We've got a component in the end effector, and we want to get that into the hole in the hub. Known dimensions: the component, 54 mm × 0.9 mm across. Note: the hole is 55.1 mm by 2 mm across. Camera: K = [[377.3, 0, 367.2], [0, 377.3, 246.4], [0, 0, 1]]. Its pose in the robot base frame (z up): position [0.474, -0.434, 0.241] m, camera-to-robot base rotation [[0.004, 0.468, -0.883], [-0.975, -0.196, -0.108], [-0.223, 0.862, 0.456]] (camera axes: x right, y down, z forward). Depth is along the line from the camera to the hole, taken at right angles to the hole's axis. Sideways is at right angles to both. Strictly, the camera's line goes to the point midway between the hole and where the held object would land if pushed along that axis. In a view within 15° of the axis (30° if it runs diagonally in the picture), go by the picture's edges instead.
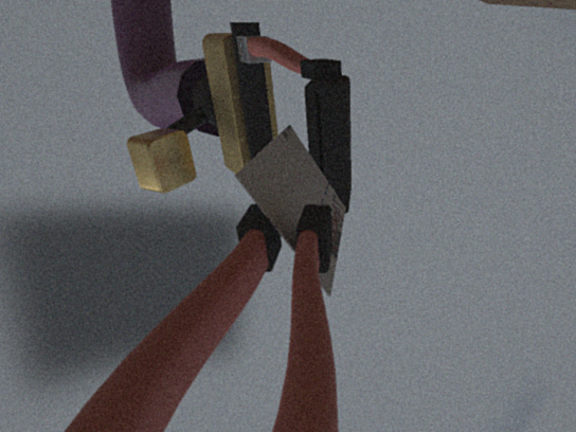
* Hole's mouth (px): (320,143)
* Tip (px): (318,168)
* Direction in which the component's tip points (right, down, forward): [0.02, -0.47, 0.88]
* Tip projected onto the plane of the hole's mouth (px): (323,155)
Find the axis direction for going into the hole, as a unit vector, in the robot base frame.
[-1.00, 0.00, -0.05]
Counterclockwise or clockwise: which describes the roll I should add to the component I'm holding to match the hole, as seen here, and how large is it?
Clockwise, 31°.
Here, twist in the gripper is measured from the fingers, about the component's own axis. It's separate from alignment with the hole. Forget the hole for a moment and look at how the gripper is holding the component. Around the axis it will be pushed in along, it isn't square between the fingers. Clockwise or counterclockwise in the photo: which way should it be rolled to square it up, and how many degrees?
clockwise, 31 degrees
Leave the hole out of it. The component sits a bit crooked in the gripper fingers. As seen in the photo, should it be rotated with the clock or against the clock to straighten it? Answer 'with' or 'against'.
with
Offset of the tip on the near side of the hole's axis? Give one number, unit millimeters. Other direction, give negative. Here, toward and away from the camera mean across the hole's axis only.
-6
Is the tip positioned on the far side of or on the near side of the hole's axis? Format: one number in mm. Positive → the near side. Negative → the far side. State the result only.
-6
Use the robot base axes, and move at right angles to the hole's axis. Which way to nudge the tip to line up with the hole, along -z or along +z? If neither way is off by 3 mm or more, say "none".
-z
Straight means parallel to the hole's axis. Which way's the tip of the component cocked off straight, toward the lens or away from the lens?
Away
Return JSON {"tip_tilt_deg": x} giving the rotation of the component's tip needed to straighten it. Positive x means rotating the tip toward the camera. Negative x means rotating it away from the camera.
{"tip_tilt_deg": 2}
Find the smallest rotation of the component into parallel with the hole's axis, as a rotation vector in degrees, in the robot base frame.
[0, -3, -1]
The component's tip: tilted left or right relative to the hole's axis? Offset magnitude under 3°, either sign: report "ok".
ok
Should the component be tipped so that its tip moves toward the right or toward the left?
Its tip should move toward the left.
